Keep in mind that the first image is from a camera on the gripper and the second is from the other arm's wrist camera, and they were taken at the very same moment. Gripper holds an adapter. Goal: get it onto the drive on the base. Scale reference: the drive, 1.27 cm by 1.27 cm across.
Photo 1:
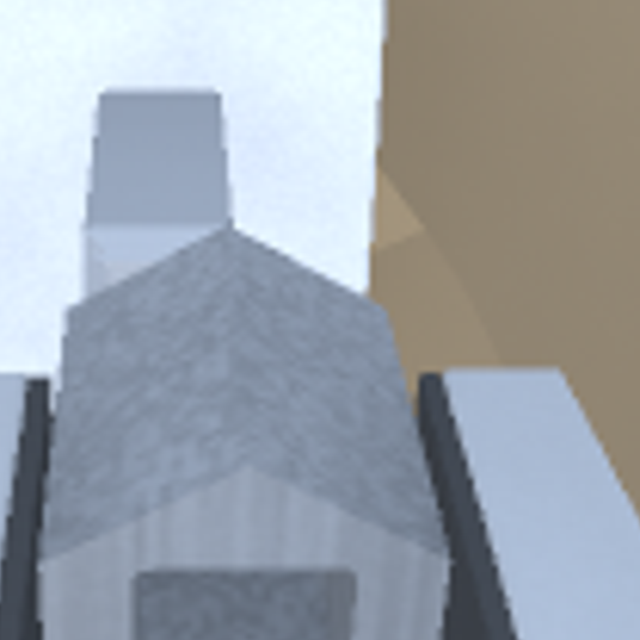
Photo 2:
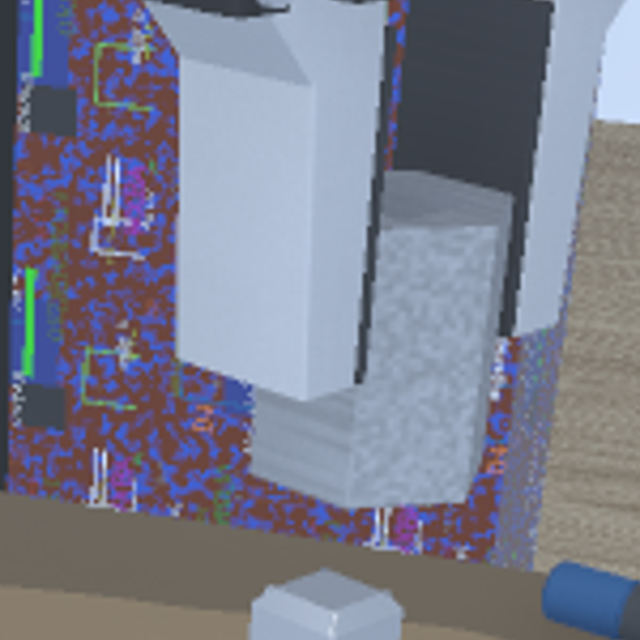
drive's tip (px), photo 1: x=158, y=305
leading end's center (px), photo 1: x=224, y=385
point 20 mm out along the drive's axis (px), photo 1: x=157, y=440
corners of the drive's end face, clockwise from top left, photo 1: x=95, y=249, x=221, y=249, x=219, y=359, x=97, y=358
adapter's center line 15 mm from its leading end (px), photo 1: x=232, y=503
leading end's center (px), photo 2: x=367, y=469
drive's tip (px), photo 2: x=329, y=589
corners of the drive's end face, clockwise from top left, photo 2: x=263, y=587, x=324, y=564, x=394, y=592, x=334, y=616
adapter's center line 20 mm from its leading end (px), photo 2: x=384, y=293
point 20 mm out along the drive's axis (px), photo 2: x=345, y=420
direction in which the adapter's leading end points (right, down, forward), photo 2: [-0.04, 0.88, 0.48]
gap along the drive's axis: 13.1 mm
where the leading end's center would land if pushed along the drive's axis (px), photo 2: x=356, y=577
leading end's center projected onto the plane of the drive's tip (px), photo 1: x=219, y=301
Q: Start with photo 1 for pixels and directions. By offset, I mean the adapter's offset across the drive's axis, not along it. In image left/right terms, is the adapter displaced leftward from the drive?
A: No
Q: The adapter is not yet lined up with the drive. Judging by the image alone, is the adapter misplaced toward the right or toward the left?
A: Toward the right
